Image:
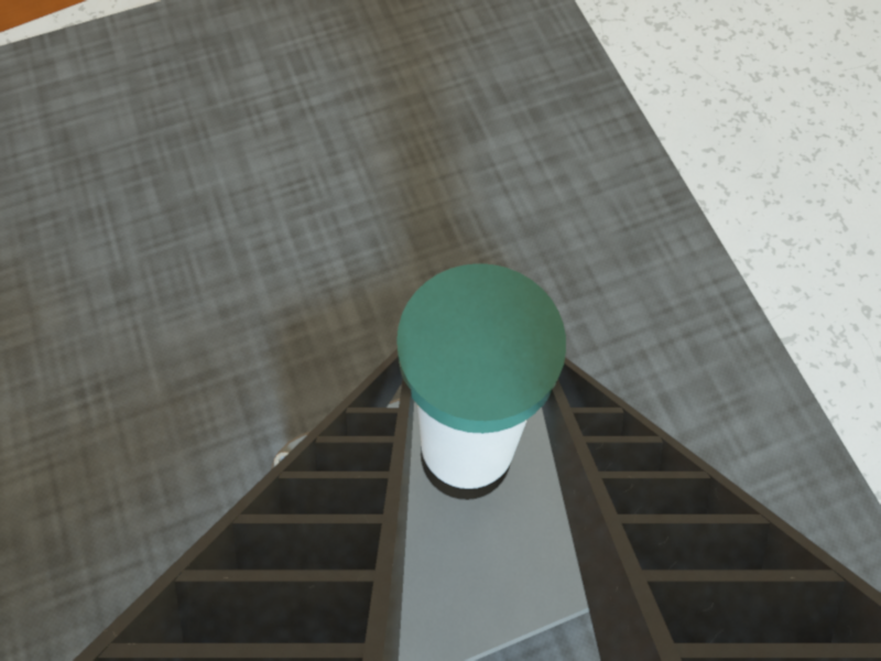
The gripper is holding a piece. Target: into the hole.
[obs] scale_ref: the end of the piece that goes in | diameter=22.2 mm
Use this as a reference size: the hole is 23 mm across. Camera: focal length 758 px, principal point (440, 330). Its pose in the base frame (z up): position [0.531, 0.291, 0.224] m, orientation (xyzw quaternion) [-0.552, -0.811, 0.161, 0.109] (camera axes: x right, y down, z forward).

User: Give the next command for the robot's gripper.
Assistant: It's lined up and straight, so slide it straight in.
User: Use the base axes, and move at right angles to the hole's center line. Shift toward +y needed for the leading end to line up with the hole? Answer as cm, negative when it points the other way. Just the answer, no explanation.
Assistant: -0.01
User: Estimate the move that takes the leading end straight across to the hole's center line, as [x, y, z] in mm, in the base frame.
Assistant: [0.0, -0.1, 0.0]
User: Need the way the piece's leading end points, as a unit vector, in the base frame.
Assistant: [0.00, 0.00, -1.00]
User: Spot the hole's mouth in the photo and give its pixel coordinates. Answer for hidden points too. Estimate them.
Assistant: (465, 453)
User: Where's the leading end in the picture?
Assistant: (467, 441)
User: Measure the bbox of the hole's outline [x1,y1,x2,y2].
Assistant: [420, 409, 511, 499]
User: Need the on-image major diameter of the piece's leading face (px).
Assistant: 84 px
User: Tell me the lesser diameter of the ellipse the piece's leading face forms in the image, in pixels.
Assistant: 82 px
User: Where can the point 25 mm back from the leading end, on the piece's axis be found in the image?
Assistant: (471, 412)
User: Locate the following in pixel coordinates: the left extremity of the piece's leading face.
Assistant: (425, 442)
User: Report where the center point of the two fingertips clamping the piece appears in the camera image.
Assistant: (475, 361)
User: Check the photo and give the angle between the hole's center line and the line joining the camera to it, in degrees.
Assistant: 13.3 deg
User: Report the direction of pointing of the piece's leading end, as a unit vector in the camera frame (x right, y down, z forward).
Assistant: [0.00, 0.38, 0.92]
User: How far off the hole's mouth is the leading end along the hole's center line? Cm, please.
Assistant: Hard to tell from nearly end-on: roughly 0.00 to 1.90 cm. A side view would settle it.
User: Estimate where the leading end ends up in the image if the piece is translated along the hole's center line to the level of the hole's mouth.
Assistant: (466, 453)
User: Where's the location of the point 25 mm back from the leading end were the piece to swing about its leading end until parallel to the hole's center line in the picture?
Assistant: (471, 412)
